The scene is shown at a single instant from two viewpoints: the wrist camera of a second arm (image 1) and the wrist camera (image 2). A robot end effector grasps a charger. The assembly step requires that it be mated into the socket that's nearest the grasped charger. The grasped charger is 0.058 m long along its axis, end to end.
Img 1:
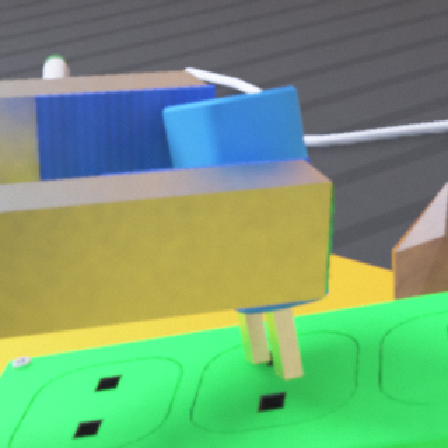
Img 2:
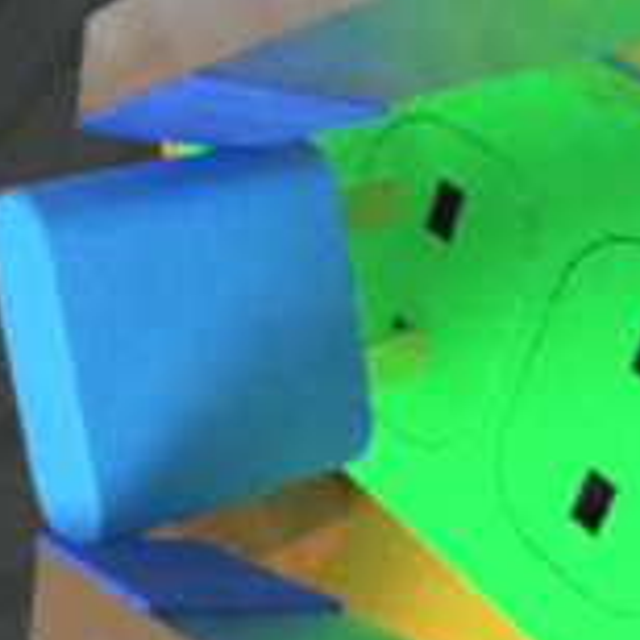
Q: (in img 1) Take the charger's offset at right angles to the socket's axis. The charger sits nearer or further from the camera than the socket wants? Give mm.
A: Nearer, 1 mm.
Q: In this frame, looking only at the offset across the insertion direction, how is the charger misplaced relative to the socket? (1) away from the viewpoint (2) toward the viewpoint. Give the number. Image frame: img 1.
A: 2
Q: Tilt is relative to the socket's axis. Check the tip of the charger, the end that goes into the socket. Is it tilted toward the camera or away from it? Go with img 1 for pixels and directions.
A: Toward the camera
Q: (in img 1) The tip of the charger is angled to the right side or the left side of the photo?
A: It is angled to the left side.
